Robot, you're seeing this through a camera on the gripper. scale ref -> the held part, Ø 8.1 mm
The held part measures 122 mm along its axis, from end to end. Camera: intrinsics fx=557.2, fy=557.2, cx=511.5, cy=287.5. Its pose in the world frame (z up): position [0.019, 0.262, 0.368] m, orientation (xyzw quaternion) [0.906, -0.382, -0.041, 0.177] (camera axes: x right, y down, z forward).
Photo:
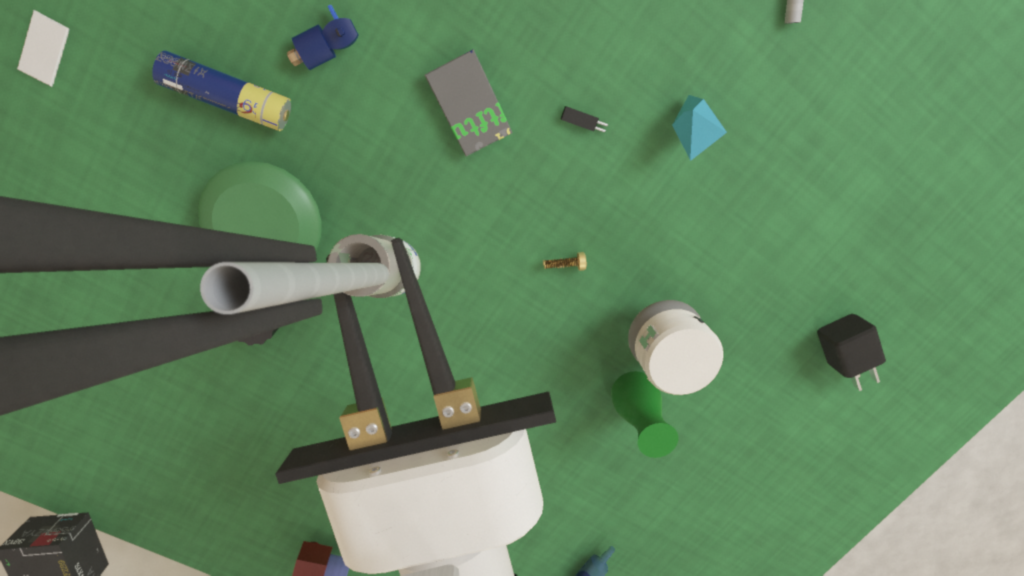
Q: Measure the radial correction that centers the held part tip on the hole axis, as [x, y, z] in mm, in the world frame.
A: [-4.9, 9.4, -1.6]
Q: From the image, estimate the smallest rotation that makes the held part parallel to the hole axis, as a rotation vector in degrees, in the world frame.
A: [-2, -1, 1]
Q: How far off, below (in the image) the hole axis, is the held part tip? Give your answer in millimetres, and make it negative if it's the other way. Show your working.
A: Leading end at (378, 274), hole at (358, 265)
Gap along the axis ≈ 11.4 mm
Pushed straight in, it lands at (384, 273)
Its miss has a component of 8.5 px down in the image
Scale that way ≈ 2.55 px/mm
Offset = 8.5 / 2.55 = 3.3 mm
=> 3.3
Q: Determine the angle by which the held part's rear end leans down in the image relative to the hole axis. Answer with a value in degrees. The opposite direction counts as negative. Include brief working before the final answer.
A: Leading end at (378, 274)
50 mm back along its center line: (344, 277)
If it were straight, that would be at (337, 274)
The difference has a component of 2.8 px down in the image
At about 3.53 px/mm, that's 2.8 / 3.53 = 0.8 mm
Its rear end leans asin(0.8 / 50) = 1° that way, so its leading end points up in the image
=> 1
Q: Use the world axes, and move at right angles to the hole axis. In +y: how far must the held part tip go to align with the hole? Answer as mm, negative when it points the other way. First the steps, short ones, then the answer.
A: Move right ≈ -10.2 mm, along [0.70, -0.71, 0.05]
Move down in the image ≈ -3.3 mm, along [-0.68, -0.65, 0.33]
y: -10.2 × -0.71 + -3.3 × -0.65 = 9.4 mm
=> 9.4
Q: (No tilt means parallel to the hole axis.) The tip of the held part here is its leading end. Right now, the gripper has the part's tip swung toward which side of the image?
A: Left
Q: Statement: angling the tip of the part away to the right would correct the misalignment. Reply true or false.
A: true
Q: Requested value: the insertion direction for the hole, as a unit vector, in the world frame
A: [-0.20, -0.26, -0.94]
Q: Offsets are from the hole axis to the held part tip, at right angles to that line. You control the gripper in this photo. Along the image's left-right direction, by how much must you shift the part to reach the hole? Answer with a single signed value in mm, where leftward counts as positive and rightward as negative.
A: +10.2 mm
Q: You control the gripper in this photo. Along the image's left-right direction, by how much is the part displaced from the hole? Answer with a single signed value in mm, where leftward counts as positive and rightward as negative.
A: -10.2 mm
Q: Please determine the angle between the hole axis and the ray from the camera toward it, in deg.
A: 15
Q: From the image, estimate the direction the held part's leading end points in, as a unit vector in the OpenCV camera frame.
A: [-0.05, -0.04, 1.00]
